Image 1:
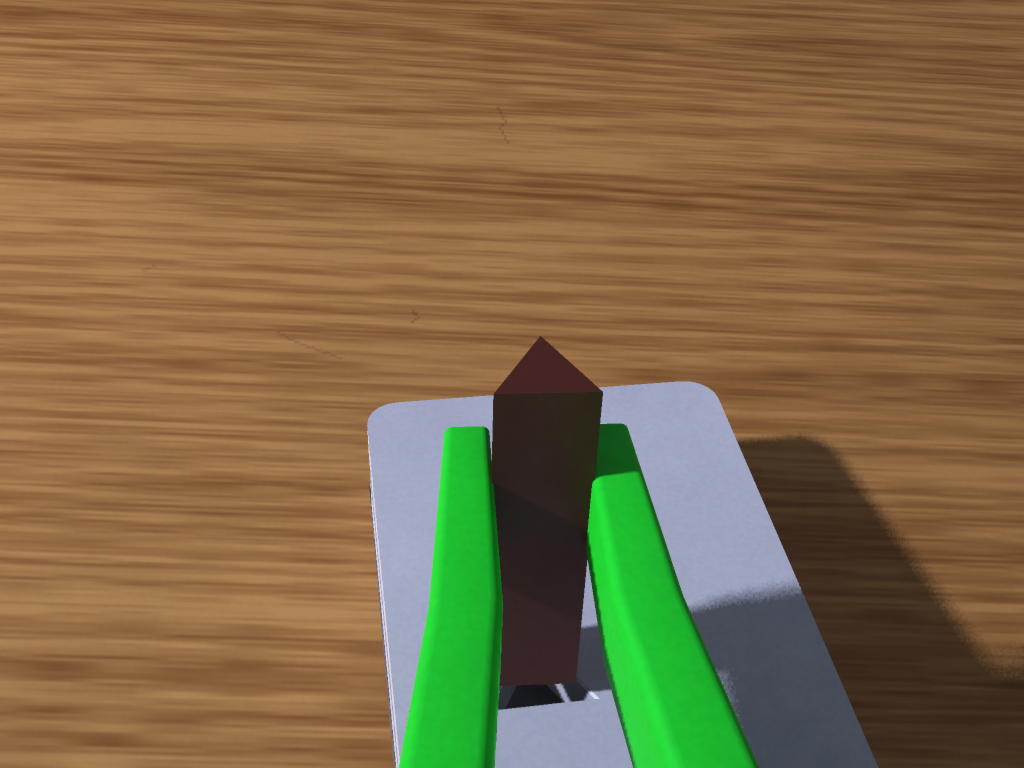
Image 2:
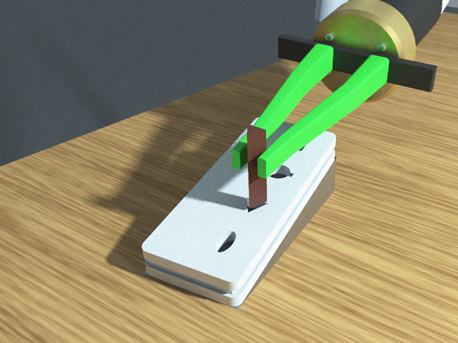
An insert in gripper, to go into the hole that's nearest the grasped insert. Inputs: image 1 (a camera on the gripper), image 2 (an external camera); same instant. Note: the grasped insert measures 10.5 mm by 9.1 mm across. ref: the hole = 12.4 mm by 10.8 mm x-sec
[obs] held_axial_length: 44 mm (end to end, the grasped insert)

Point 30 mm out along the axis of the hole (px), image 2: [252, 157]

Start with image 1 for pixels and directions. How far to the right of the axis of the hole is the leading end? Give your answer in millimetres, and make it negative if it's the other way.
-1.2

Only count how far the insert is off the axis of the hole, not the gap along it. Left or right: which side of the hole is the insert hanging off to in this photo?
left

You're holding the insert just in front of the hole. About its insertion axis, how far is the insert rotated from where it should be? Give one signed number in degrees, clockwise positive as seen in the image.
+4.8°

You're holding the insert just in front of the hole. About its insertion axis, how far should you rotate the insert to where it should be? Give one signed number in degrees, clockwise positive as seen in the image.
-4.8°
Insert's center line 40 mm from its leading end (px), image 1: [543, 405]
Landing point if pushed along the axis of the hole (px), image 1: [528, 676]
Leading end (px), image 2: [255, 201]
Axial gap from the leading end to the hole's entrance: 2.3 mm
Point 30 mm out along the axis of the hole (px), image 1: [550, 497]
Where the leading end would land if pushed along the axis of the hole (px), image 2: [255, 205]
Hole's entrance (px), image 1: [538, 678]

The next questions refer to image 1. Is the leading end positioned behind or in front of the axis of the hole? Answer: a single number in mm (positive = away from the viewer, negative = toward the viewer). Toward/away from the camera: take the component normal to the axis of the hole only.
0.2
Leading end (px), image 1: [529, 664]
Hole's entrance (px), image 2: [254, 204]

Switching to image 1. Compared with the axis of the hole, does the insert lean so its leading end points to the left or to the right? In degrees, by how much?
Right, 0.1°
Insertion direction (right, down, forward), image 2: [0.05, 0.80, 0.60]
